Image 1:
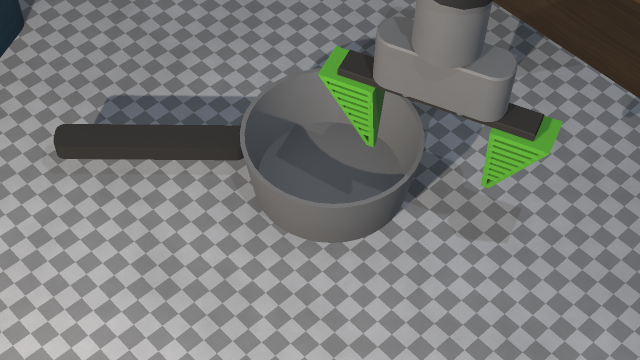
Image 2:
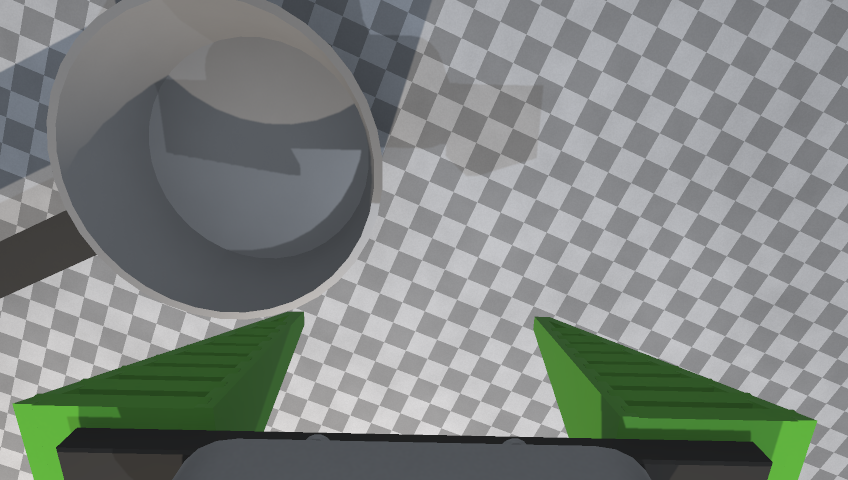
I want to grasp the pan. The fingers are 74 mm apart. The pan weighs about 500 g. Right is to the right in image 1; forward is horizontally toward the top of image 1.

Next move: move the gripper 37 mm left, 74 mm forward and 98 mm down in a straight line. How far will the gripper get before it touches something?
About 108 mm
